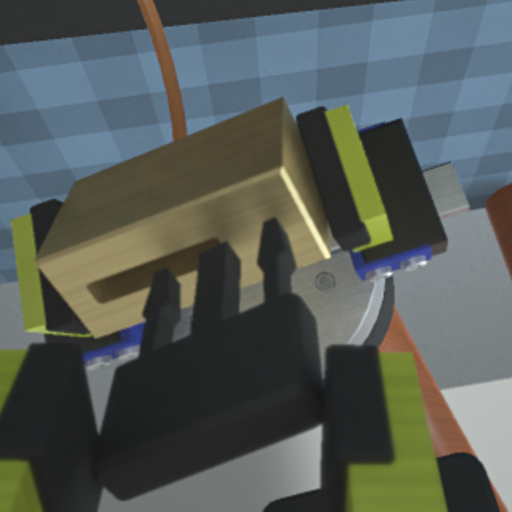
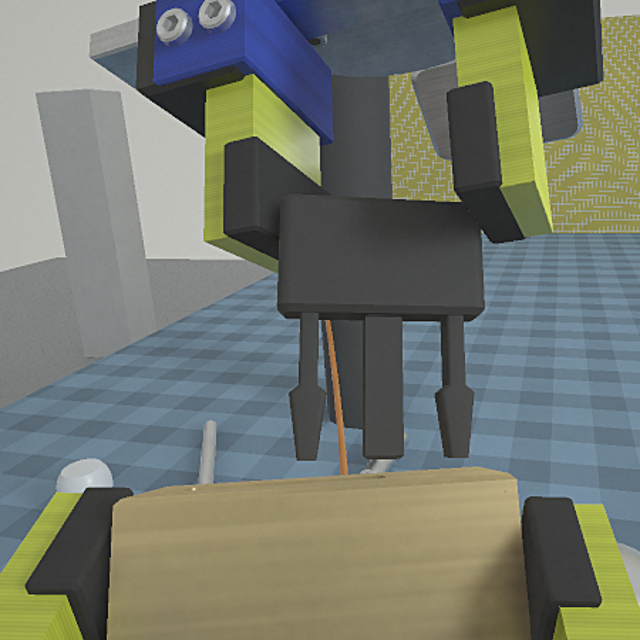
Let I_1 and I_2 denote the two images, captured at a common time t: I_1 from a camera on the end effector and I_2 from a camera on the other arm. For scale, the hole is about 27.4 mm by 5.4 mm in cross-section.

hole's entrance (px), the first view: (156, 272)
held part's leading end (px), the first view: (220, 255)
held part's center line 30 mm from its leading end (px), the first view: (209, 394)
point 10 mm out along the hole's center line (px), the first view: (146, 311)
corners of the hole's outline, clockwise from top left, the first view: (84, 285), (216, 236), (230, 258), (99, 305)
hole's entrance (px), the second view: (286, 483)
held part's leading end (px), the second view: (382, 458)
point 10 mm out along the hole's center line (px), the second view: (285, 410)
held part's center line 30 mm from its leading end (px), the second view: (381, 258)
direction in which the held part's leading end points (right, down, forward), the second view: [0.01, 0.97, -0.23]
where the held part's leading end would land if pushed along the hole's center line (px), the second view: (383, 476)
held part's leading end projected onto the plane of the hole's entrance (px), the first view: (221, 246)

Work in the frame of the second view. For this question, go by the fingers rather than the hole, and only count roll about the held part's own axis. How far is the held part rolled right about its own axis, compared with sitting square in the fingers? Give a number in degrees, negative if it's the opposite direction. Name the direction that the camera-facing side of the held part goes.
28

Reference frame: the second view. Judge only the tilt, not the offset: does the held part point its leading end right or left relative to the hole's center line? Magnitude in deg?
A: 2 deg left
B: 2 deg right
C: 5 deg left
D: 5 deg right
A

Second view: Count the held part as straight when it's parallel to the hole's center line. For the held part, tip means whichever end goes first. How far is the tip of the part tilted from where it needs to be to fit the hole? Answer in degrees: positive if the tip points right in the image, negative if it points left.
-2°

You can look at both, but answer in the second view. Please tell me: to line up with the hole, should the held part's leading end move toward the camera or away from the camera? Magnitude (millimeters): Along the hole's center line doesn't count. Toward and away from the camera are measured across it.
toward, 0.1 mm

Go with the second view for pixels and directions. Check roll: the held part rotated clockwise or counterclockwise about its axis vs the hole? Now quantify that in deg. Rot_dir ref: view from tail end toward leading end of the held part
counterclockwise, 4 deg

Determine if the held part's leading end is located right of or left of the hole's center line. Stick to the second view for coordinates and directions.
right

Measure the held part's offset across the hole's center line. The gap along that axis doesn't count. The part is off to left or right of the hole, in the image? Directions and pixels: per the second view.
Right

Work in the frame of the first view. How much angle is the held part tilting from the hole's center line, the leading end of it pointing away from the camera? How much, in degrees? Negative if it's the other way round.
2

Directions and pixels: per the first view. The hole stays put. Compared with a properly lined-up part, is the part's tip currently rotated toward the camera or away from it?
The tip is rotated 2° away from the camera.
